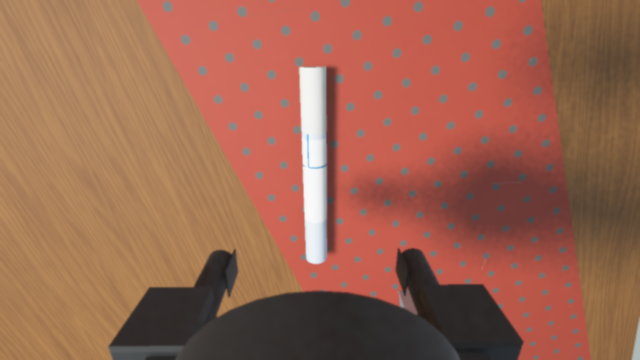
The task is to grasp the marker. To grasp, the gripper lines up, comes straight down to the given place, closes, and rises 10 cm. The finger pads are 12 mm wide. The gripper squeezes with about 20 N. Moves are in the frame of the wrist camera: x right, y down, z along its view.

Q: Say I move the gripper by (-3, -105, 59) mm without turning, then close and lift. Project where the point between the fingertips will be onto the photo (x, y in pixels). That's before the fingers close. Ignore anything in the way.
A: (313, 66)

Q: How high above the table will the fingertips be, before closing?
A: 5 mm

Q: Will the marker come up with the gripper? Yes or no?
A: Yes
